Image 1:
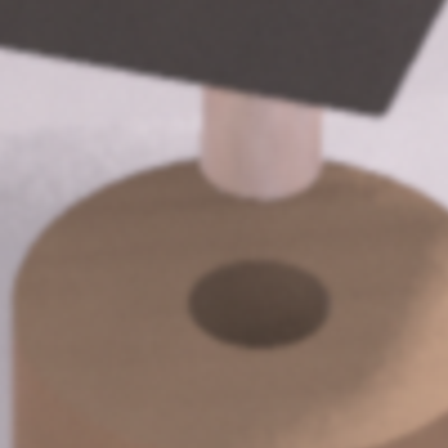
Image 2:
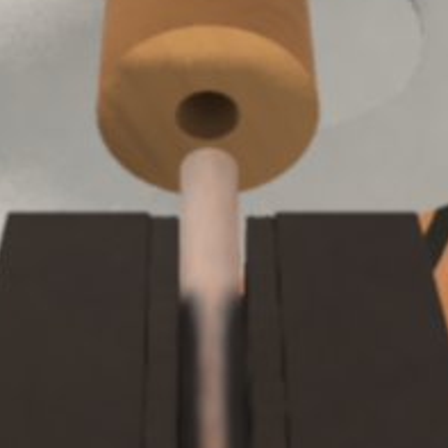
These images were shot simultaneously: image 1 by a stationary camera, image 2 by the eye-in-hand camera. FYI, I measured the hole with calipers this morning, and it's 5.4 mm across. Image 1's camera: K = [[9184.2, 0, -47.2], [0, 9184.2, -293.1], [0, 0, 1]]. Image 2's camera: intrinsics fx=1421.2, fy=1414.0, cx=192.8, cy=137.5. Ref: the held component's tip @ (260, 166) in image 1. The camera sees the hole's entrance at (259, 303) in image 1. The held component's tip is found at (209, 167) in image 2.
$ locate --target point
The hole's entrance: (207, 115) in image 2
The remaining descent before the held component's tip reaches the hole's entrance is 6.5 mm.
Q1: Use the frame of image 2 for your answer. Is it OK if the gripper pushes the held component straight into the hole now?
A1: Yes. It's lined up and straight, so push it straight in.
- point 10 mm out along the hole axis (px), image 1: (261, 91)
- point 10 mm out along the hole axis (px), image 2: (208, 197)
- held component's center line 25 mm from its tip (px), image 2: (212, 409)
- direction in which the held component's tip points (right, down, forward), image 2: [0.00, -0.63, 0.77]
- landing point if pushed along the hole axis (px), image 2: (208, 115)
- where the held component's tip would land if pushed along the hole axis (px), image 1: (258, 304)
